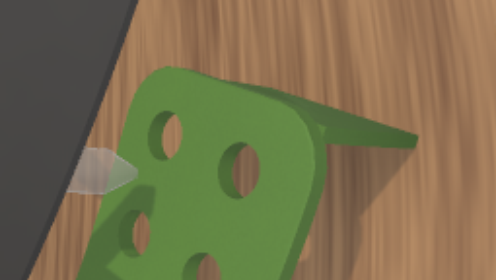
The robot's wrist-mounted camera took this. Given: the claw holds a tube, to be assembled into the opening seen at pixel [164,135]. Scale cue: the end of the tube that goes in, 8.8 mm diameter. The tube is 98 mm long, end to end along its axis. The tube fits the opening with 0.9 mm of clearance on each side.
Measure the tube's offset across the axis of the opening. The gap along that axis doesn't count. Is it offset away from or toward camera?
Toward

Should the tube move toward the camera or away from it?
away

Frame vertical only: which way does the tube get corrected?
Toward the top

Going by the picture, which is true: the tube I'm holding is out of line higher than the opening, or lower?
lower
